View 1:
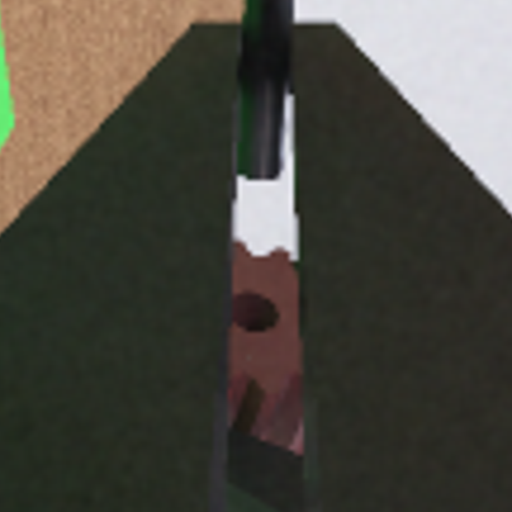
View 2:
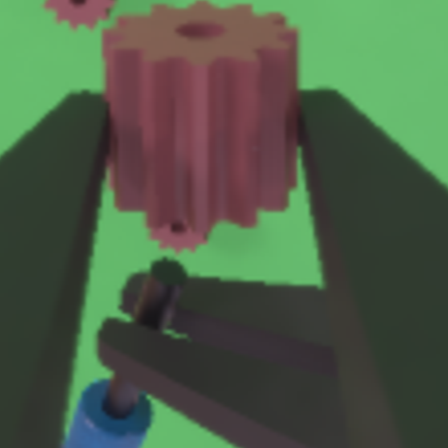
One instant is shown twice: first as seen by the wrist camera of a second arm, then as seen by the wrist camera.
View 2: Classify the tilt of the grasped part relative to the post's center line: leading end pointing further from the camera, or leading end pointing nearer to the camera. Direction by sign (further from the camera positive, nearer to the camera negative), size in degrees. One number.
-12
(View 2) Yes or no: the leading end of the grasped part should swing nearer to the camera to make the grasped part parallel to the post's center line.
No
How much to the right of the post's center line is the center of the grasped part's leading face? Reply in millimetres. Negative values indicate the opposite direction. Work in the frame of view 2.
0.3
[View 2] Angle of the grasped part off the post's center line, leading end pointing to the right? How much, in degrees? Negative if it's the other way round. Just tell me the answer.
18
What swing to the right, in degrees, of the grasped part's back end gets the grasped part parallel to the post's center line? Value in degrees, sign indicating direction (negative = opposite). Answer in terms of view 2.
18
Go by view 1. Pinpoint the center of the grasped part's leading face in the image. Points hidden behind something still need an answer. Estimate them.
(252, 311)
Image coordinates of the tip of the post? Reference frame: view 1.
(258, 172)
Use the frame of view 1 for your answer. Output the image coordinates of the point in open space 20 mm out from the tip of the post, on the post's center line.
(249, 327)
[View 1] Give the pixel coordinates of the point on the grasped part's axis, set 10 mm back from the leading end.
(234, 364)
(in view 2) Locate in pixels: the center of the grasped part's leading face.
(202, 187)
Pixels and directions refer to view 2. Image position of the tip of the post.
(168, 271)
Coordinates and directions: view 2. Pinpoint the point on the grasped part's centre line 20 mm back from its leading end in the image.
(201, 45)
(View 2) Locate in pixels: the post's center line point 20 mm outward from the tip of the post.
(205, 173)
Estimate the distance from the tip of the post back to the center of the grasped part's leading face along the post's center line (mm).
17.6 mm
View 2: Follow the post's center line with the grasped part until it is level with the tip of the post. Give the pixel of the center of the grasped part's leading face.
(170, 273)
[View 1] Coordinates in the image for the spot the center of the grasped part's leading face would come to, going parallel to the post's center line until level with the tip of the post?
(260, 173)
